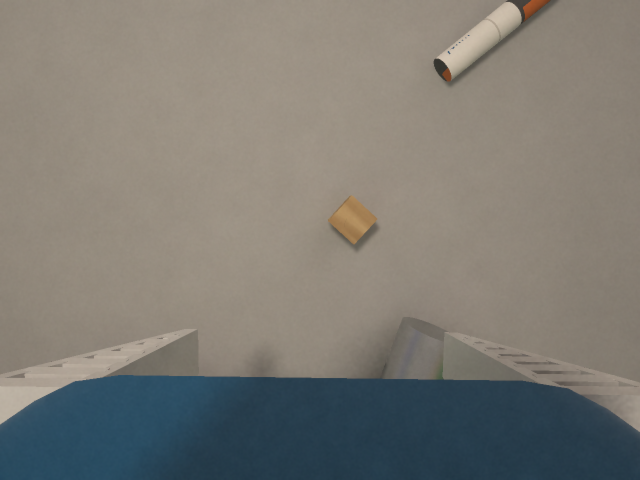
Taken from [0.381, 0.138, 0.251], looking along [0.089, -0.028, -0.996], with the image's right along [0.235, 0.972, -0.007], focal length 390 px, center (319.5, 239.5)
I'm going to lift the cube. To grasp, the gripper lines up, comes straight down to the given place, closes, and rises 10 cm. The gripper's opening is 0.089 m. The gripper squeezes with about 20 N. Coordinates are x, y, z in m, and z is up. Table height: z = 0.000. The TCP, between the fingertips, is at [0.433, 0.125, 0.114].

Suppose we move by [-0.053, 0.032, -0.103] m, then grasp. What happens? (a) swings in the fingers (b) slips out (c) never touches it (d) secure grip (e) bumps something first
b

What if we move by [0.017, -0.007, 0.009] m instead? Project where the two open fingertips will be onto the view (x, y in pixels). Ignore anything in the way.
[185, 410] and [442, 414]

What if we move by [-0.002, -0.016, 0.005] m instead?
[149, 361] and [402, 365]

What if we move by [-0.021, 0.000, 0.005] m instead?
[177, 298] and [435, 302]

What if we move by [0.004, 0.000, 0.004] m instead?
[197, 366] and [449, 370]
